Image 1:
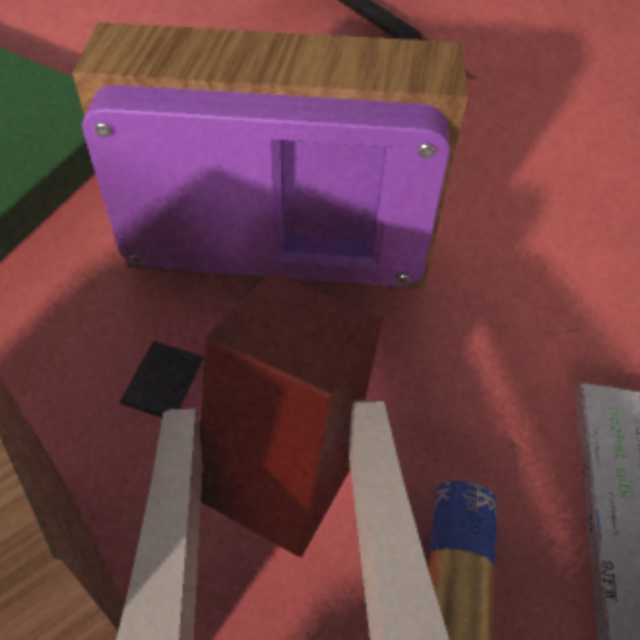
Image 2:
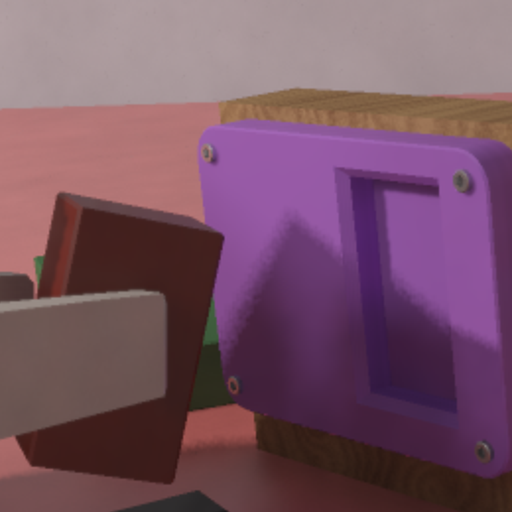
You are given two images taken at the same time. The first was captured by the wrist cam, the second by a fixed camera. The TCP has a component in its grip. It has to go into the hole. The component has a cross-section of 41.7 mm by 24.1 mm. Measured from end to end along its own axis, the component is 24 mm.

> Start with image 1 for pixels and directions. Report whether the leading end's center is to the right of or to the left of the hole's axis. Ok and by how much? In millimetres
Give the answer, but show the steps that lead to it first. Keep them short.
Leading end at (312, 373), hole at (329, 209)
Gap along the axis ≈ 46.6 mm
Pushed straight in, it lands at (327, 204)
Its miss has a component of 2.9 px to the left
Scale that way ≈ 3.97 px/mm
Offset = 2.9 / 3.97 = 0.7 mm
Answer: left, 0.7 mm
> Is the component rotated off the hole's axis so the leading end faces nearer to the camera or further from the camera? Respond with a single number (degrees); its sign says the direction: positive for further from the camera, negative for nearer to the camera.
+20
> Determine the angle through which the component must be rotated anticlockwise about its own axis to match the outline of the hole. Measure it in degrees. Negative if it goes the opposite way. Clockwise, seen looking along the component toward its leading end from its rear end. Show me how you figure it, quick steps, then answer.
Across its leading end, its midline runs from (264, 352) to (363, 397)
Matched to the hole, that would run from (264, 352) to (363, 396)
So it's rolled about 1° clockwise
Answer: +1
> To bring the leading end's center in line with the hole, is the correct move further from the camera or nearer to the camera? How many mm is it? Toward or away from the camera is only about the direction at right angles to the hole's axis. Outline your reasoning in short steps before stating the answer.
Image 1: leading end at (312, 373), hole at (329, 209)
Image 2: leading end at (184, 347), hole at (395, 296)
Let g be the gap along the axis, d the offset away from image 1's camera, and s the offset to the right in image 1
s ≈ -0.7 mm
In image 1 it looks 34.0 mm out along the axis: 0.75 g + 0.66 d = 34.0
In image 2 it looks -2.0 mm across the axis (down is positive): 0.94 d + 0.33 s = -2.0
Solving: g = 47.0 mm, d = -1.9 mm
Answer: further, 1.9 mm
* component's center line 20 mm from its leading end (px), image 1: (265, 439)
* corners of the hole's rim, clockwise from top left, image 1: (279, 145), (386, 152), (372, 263), (281, 257)
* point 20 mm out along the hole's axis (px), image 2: (311, 321)
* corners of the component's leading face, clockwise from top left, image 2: (194, 220), (224, 237), (174, 480), (147, 447)
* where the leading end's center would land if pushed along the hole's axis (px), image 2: (392, 286)
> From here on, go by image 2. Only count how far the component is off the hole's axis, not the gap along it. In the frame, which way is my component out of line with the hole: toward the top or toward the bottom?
top
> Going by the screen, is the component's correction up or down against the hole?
The correction is down on the screen.
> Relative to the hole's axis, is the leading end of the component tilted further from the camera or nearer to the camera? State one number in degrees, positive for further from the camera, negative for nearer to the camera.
-17
